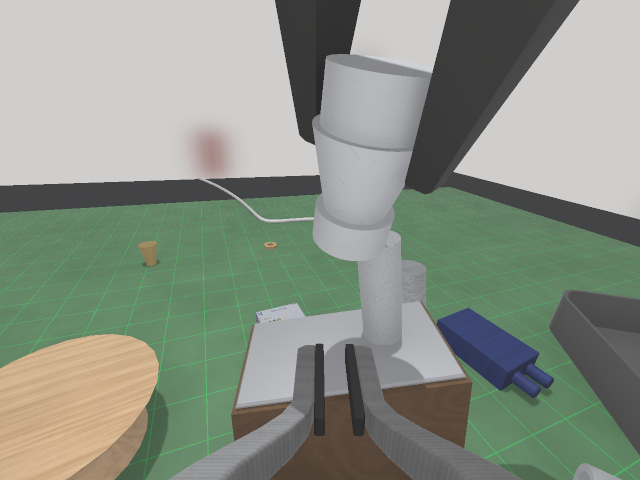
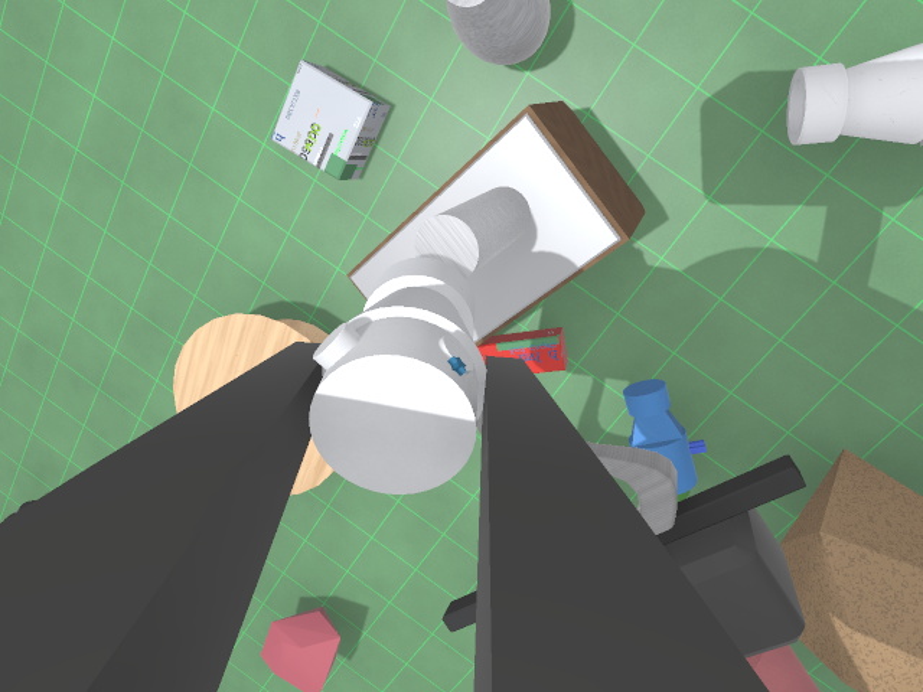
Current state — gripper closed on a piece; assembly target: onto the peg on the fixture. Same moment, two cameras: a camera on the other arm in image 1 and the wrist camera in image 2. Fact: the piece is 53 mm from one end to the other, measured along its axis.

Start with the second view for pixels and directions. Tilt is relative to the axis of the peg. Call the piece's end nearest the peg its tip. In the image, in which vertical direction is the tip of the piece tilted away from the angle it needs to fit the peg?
Up

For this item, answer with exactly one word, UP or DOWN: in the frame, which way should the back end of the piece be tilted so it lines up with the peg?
UP

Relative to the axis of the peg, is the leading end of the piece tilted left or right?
Left

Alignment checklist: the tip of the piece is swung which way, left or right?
left

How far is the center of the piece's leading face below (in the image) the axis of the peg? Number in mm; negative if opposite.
13.4
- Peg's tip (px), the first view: (378, 238)
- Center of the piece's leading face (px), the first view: (348, 236)
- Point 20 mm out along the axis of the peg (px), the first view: (375, 187)
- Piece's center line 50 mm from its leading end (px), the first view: (382, 76)
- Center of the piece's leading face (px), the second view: (422, 306)
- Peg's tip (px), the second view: (446, 249)
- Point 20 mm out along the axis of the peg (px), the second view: (409, 271)
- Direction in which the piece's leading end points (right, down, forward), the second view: [0.04, -0.45, 0.89]
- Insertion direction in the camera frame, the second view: [0.37, -0.37, 0.85]
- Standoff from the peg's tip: 5.7 mm
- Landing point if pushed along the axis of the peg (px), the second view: (432, 299)
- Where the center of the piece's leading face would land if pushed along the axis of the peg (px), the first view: (350, 250)
